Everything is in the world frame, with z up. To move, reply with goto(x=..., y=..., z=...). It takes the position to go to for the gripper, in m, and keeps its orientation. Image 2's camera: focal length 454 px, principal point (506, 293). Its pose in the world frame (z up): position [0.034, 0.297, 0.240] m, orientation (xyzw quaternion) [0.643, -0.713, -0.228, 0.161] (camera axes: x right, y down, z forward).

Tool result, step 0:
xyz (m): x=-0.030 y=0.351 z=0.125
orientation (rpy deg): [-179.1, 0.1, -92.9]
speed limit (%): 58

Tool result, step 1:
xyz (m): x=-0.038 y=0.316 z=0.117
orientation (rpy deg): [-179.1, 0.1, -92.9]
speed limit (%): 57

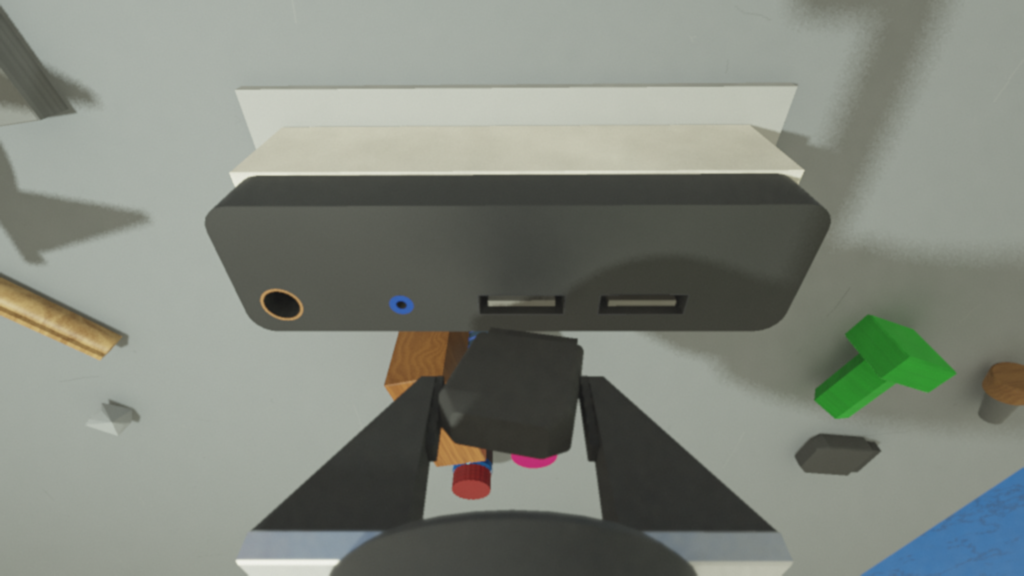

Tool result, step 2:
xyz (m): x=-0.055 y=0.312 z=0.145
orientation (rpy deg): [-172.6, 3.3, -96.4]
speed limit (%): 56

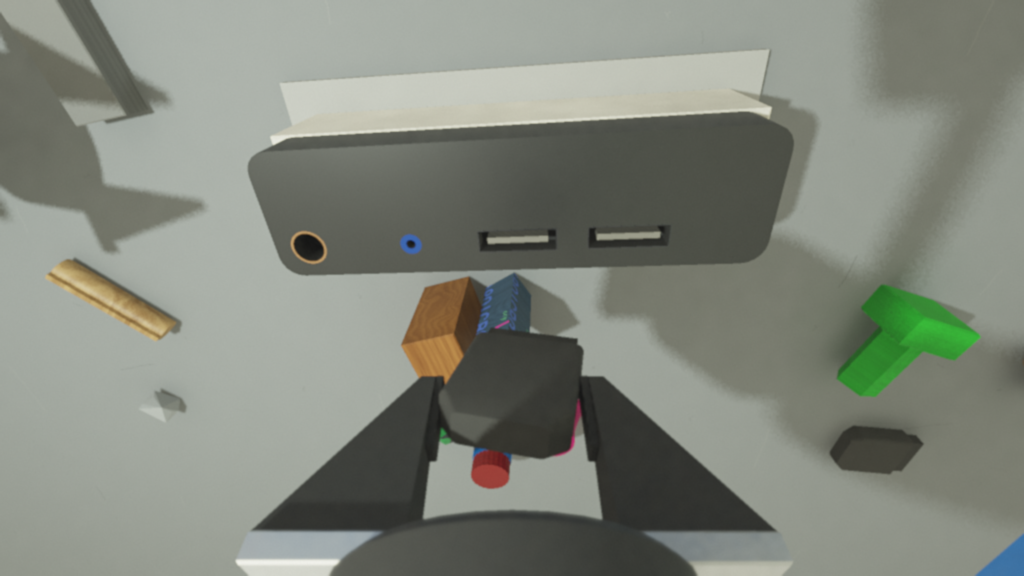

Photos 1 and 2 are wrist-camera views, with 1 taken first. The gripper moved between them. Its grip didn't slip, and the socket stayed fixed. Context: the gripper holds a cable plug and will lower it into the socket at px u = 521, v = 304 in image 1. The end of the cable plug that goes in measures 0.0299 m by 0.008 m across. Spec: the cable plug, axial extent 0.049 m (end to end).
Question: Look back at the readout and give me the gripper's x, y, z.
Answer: x=-0.055 y=0.312 z=0.145
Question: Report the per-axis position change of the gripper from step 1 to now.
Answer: x=-0.017 y=-0.004 z=0.028
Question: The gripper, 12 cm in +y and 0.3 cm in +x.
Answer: goto(x=-0.052, y=0.432, z=0.145)
